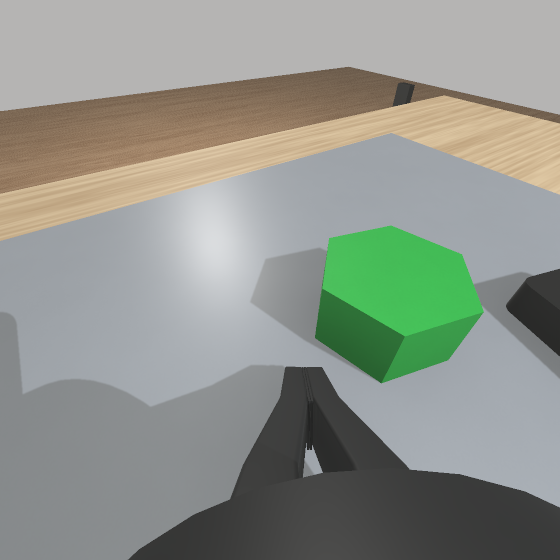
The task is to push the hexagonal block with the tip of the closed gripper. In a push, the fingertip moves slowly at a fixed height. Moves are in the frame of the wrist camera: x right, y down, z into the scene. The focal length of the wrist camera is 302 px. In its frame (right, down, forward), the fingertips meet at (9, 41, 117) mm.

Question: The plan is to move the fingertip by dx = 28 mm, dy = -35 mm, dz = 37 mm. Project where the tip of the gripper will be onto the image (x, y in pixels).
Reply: (352, 293)

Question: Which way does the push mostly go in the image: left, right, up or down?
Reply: up

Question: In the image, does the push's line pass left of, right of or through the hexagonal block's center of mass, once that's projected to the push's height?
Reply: Left of it

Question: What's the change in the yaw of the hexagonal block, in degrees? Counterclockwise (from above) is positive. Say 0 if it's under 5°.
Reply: -32

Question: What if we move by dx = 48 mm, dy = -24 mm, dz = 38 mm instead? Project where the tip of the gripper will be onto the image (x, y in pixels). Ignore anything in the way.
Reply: (391, 314)

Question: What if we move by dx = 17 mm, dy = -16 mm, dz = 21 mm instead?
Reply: (336, 336)
